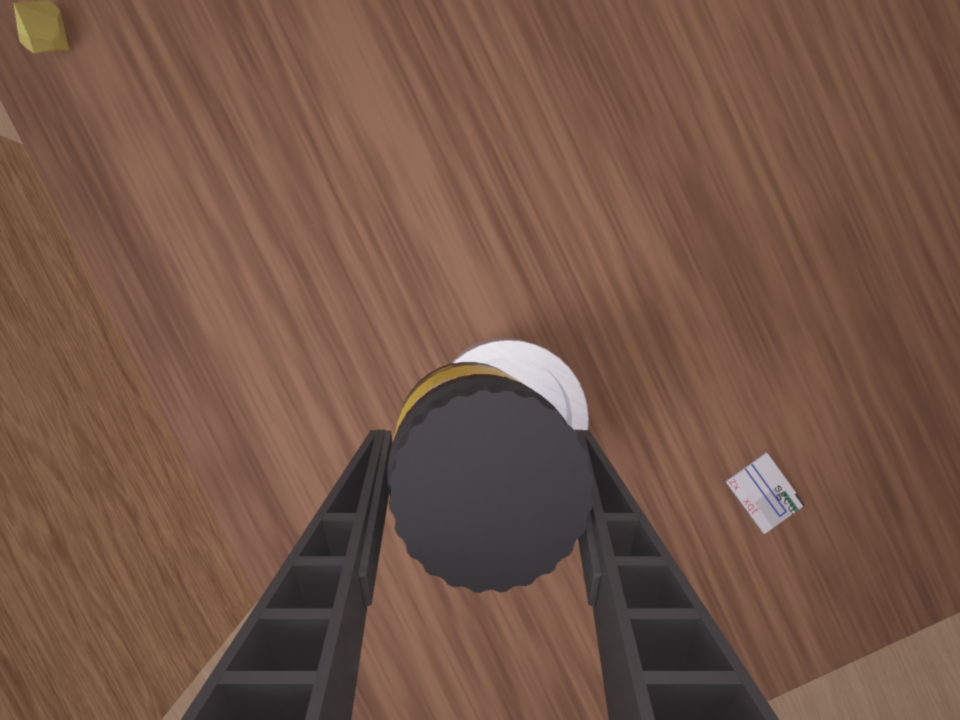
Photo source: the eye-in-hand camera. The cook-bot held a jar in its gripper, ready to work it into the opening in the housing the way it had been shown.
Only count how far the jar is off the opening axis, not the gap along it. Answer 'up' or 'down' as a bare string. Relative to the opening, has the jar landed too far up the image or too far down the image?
up
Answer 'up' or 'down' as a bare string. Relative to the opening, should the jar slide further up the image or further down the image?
down
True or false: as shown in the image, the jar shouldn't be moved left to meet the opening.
True
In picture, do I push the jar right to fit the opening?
Yes
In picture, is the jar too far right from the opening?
No
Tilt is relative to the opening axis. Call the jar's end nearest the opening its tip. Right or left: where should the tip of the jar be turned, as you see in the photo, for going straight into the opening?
right
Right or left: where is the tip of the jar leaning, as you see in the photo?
left
